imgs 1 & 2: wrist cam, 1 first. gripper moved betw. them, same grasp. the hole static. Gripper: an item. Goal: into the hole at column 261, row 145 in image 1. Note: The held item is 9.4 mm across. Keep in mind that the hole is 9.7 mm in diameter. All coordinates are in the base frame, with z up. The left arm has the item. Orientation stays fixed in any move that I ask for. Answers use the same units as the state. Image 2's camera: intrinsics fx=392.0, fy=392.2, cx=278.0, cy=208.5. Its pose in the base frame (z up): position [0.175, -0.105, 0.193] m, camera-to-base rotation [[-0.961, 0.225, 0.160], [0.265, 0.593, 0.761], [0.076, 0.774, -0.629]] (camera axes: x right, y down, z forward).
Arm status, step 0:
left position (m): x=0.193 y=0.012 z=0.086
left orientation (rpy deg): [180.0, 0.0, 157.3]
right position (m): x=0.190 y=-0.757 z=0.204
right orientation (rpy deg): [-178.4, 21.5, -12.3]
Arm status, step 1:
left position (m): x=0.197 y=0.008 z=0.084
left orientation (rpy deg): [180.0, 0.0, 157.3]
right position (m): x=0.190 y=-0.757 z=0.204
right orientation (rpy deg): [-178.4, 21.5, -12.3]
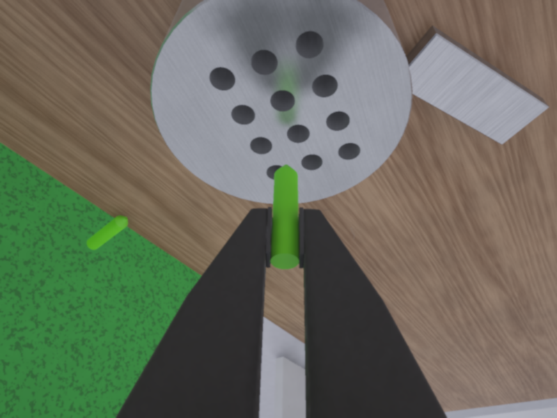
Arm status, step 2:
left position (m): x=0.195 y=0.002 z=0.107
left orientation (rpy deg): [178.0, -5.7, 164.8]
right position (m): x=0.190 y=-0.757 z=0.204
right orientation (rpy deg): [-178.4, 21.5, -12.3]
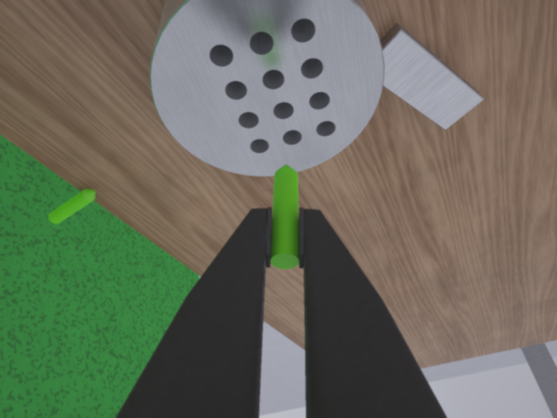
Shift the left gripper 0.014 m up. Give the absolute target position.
x=0.195 y=0.002 z=0.121
